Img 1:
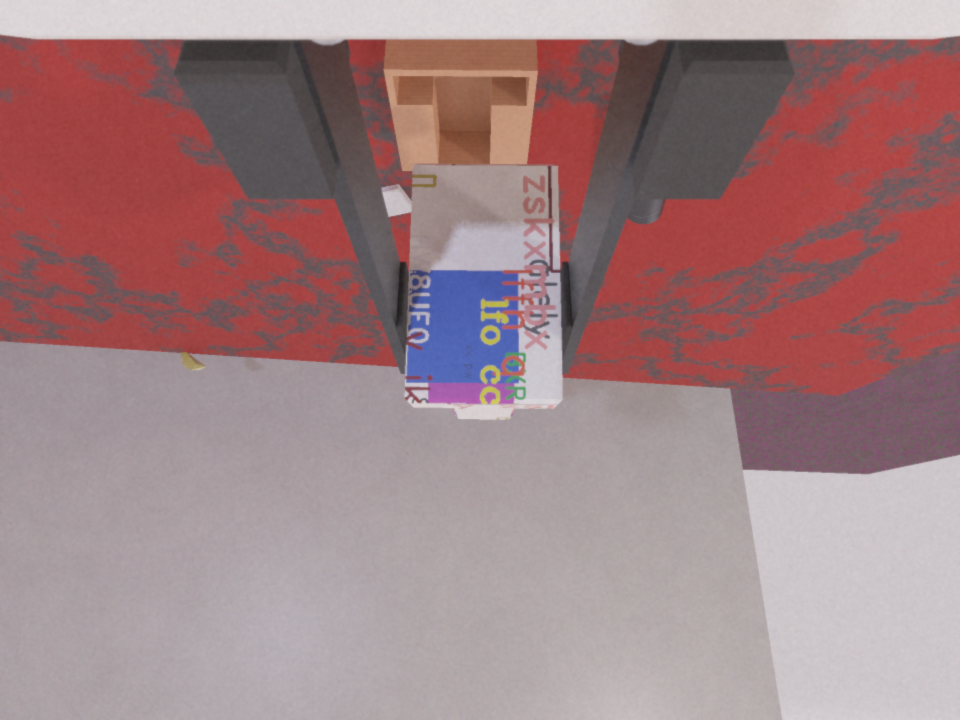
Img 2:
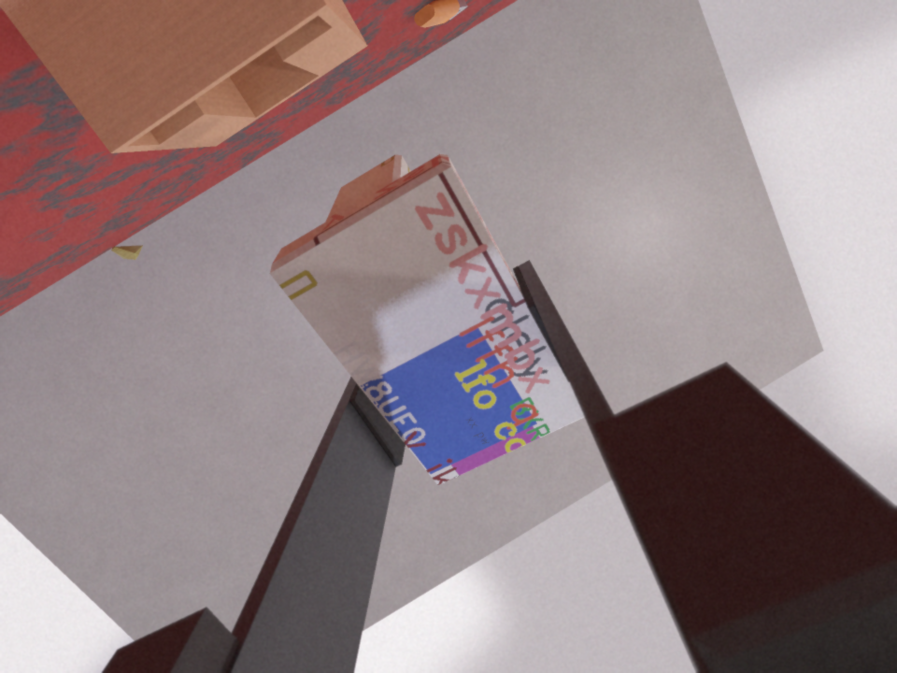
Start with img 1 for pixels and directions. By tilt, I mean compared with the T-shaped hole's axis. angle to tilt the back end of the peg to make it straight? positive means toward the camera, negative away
+9°

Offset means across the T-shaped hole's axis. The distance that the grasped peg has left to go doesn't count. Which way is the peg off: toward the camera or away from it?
Away from the camera, 0.7 mm.

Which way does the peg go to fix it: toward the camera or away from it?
Toward the camera, 0.7 mm.

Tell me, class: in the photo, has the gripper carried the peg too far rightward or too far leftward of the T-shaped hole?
It has carried it too far rightward.
